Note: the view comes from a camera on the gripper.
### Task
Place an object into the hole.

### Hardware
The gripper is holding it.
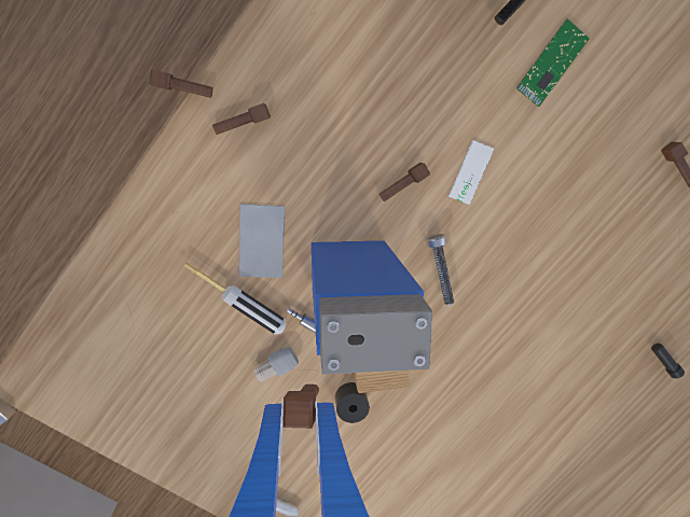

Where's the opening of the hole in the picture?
[356, 339]

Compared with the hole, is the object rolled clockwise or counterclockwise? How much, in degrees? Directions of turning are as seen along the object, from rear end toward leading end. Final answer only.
Clockwise, 2.0 deg

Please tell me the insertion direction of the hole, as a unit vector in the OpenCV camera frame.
[-0.09, -0.26, 0.96]

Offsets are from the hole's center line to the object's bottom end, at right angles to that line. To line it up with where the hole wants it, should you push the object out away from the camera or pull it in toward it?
Pull in

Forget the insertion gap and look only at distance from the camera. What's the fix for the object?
Move it toward the camera.

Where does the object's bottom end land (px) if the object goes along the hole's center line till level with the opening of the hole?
[309, 361]

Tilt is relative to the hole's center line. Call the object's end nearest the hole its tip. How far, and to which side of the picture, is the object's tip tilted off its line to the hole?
4.9° to the right

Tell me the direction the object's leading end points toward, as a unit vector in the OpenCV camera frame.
[0.04, 0.08, 1.00]

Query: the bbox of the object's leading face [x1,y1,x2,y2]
[302, 384, 319, 395]

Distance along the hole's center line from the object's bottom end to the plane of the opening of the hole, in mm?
24.5 mm

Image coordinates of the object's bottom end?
[310, 389]

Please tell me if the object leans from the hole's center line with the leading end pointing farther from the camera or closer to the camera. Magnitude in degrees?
Farther, 20.5 deg

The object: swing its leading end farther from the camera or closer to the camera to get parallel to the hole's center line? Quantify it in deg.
Closer, 20.5 deg
